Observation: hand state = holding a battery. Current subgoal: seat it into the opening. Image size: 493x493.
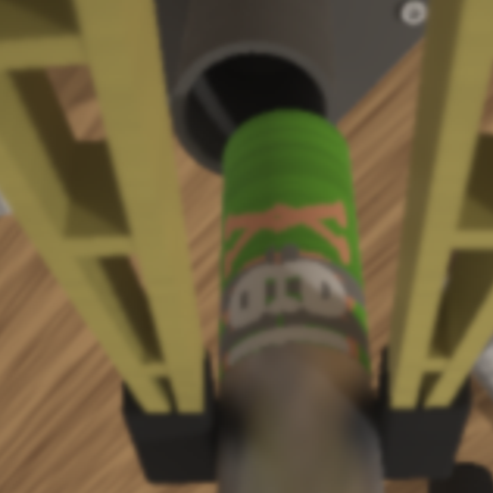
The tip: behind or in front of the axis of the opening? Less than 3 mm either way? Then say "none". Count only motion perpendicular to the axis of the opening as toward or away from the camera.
none

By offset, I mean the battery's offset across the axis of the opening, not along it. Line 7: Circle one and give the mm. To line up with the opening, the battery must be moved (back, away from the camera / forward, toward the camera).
Forward, toward the camera, 1 mm

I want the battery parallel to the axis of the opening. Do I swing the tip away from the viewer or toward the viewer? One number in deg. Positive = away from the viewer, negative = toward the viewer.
+5

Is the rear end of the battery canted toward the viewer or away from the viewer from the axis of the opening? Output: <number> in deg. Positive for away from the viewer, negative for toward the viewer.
+5

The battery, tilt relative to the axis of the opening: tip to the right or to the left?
Left

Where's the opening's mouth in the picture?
x=254, y=115

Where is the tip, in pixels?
x=286, y=159

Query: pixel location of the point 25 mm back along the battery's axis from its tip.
x=291, y=280

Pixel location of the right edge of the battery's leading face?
x=349, y=160

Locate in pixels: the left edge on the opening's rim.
x=184, y=113

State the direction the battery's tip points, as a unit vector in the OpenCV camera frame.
[-0.06, -0.81, 0.58]

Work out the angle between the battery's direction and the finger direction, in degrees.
78

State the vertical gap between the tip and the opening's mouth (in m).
0.010

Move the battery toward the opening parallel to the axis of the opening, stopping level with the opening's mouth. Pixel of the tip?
x=287, y=123

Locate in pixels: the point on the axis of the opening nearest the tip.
x=252, y=150
